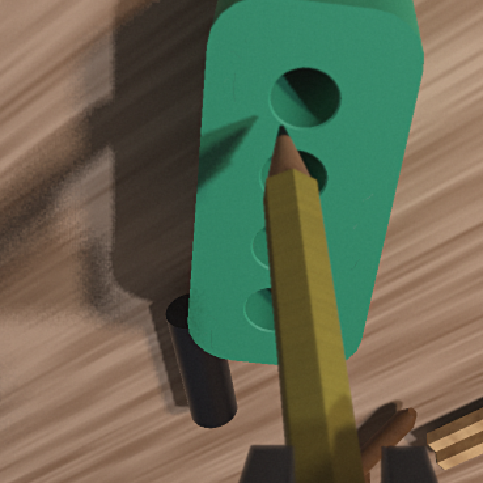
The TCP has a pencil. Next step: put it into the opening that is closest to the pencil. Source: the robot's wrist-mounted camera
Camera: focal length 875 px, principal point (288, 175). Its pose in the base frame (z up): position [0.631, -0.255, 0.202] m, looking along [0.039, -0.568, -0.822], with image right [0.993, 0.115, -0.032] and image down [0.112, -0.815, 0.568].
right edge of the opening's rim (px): (339, 101)
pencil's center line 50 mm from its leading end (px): (306, 322)
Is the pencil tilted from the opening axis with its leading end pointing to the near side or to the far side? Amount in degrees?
near side, 7 degrees
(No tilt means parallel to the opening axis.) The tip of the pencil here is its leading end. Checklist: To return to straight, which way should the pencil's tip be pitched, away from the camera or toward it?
The tip should be pitched 7° away from the camera.
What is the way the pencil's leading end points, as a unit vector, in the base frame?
[-0.13, 0.11, -0.99]
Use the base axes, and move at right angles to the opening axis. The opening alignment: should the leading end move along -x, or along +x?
+x
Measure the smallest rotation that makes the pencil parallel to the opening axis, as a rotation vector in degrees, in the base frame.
[-7, -7, 0]
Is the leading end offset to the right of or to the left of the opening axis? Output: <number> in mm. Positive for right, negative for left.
-4.4
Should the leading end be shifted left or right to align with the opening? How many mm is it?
right, 4.4 mm
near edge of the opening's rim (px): (306, 68)
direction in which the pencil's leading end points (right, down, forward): [-0.08, -0.67, 0.74]
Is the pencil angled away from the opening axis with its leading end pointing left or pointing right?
left
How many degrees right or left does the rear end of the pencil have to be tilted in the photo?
7° left.
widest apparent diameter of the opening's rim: 69 px
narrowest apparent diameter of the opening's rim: 60 px
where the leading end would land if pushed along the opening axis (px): (283, 104)
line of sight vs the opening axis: 30 degrees
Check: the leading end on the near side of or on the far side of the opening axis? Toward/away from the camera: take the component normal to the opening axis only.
far side
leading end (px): (281, 126)
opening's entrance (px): (304, 99)
